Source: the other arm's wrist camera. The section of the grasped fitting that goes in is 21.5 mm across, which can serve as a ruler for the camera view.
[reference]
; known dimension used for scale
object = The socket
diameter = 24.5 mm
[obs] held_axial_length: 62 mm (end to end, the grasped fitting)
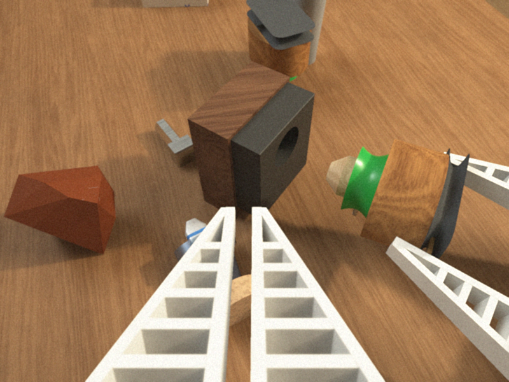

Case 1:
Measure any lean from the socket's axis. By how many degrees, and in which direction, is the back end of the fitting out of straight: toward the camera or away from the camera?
6°, away from the camera

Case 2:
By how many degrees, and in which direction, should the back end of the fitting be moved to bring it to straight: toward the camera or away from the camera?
6°, toward the camera

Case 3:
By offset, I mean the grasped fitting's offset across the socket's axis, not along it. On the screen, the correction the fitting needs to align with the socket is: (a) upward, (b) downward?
(a) upward

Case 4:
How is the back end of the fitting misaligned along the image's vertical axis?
Tilted up
